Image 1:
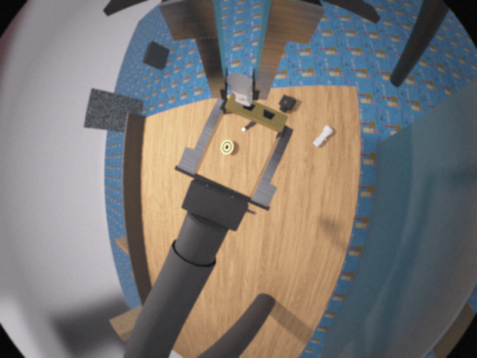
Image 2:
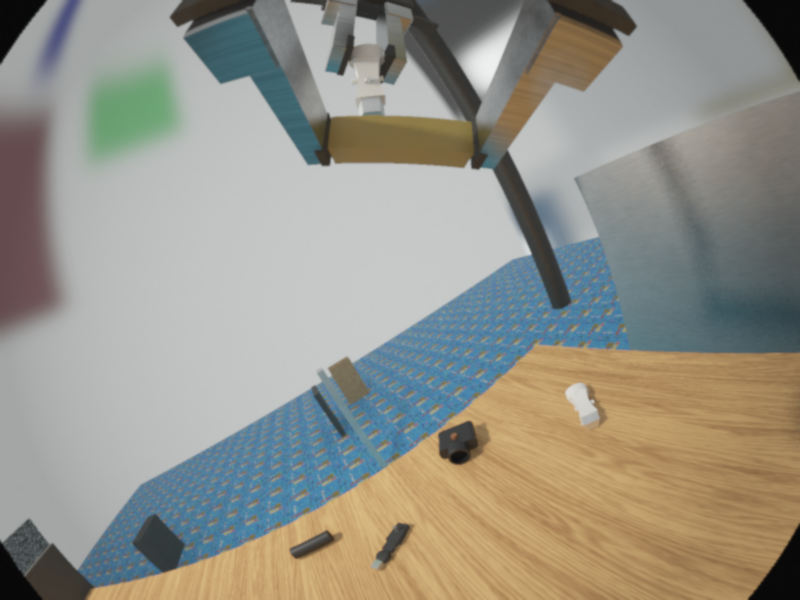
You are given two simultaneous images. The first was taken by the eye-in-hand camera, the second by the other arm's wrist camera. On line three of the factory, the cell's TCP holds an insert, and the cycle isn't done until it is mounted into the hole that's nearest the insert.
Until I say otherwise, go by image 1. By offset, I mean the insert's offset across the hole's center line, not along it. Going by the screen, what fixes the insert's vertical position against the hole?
Bring it lower
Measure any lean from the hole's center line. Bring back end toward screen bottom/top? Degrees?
Toward screen bottom, 3°
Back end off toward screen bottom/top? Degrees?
Toward screen top, 3°
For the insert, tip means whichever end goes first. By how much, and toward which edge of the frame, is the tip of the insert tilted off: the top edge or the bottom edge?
3° toward the bottom edge
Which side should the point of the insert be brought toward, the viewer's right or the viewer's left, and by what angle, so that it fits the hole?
The viewer's left, 7°
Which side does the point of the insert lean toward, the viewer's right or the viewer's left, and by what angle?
The viewer's right, 7°
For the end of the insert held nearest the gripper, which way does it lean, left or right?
left
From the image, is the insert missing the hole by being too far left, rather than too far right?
Yes
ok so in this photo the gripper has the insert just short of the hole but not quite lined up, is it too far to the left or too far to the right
too far to the left
